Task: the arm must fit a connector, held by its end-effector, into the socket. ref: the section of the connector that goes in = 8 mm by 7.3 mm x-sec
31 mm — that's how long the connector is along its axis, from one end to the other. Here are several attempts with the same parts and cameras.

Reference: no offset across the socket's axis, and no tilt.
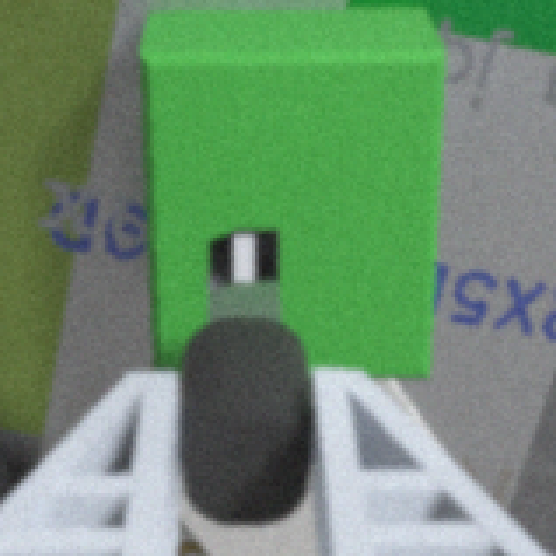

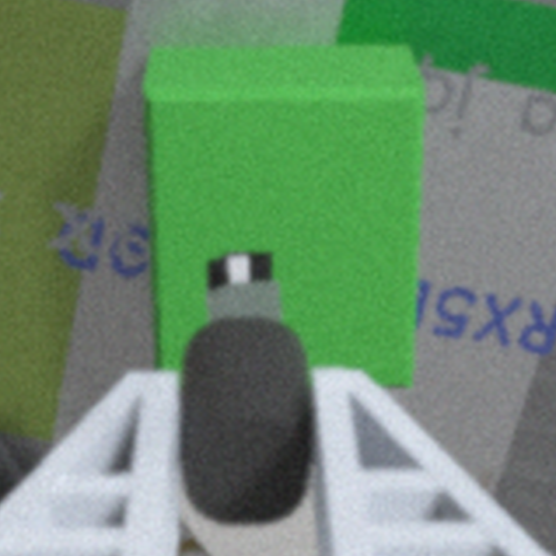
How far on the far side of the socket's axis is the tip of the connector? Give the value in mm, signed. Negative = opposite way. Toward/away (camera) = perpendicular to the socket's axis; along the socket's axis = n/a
-7
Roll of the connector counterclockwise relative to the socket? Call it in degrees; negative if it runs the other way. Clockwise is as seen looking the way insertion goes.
0
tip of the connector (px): (244,315)
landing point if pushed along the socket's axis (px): (243,229)
